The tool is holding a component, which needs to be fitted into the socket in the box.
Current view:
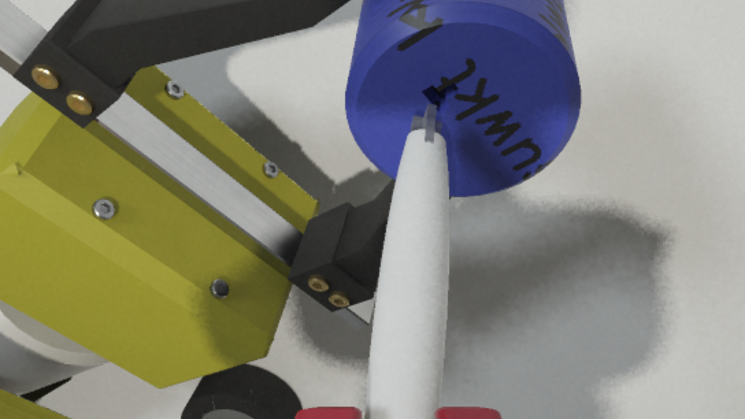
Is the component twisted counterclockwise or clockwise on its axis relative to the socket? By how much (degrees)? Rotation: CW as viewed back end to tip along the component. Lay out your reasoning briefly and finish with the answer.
Across its tip, its midline runs from (414, 112) to (442, 118)
Matched to the socket, that would run from (420, 105) to (437, 125)
So it's rolled about 40° counterclockwise
Final answer: Counterclockwise, 40°

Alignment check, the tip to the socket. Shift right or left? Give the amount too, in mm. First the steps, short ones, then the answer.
Tip at (428, 115), socket at (443, 95)
Gap along the axis ≈ 5.3 mm
Pushed straight in, it lands at (429, 94)
Its miss has a component of 14.1 px left
Scale that way ≈ 6.52 px/mm
Offset = 14.1 / 6.52 = 2.2 mm
Final answer: Right, 2.2 mm

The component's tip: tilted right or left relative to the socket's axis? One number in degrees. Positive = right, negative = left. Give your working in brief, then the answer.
Tip at (428, 115)
30 mm back along its center line: (415, 265)
If it were straight, that would be at (421, 265)
The difference has a component of 6.1 px left
At about 8.35 px/mm, that's 6.1 / 8.35 = 0.7 mm
Its back end leans asin(0.7 / 30) = 1° that way, so its tip points right
Final answer: 1

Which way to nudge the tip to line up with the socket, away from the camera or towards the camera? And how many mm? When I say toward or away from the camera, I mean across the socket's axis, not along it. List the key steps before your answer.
Tip at (428, 115), socket at (443, 95)
Gap along the axis ≈ 5.3 mm
Pushed straight in, it lands at (429, 94)
Its miss has a component of 0.0 px away from the camera
Scale that way ≈ 5.47 px/mm
Offset = 0.0 / 5.47 = 0.0 mm
Final answer: 0.0 mm

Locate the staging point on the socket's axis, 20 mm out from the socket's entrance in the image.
(441, 181)

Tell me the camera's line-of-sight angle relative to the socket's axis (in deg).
35°

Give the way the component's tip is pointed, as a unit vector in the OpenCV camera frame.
[0.08, -0.72, 0.69]

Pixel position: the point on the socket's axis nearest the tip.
(443, 115)
